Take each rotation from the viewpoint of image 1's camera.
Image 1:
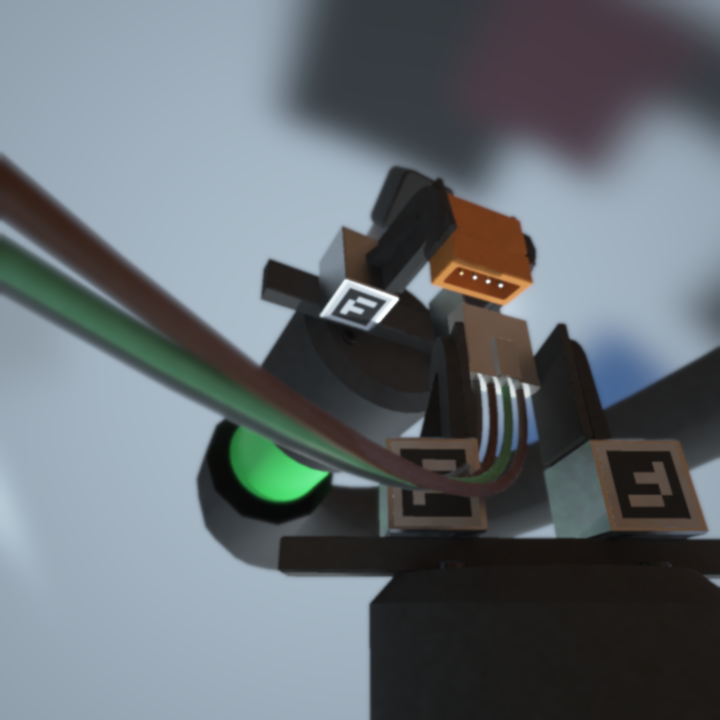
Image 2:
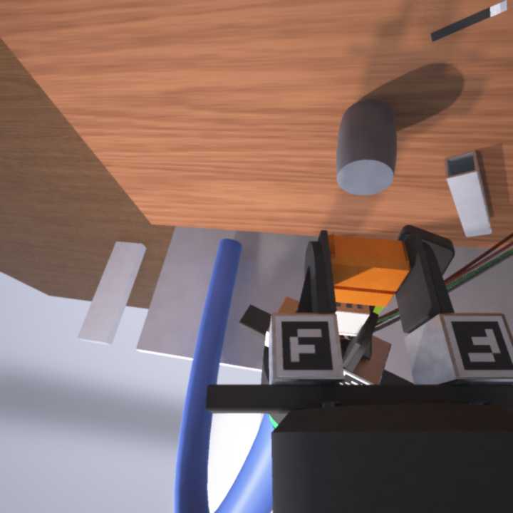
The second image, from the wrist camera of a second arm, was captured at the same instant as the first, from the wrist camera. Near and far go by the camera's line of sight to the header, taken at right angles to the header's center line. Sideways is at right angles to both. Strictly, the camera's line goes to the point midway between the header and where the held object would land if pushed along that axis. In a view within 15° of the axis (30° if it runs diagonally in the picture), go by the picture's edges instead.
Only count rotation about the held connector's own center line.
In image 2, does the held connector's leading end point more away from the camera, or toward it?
toward
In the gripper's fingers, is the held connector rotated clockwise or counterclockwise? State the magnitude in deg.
clockwise, 22.5°
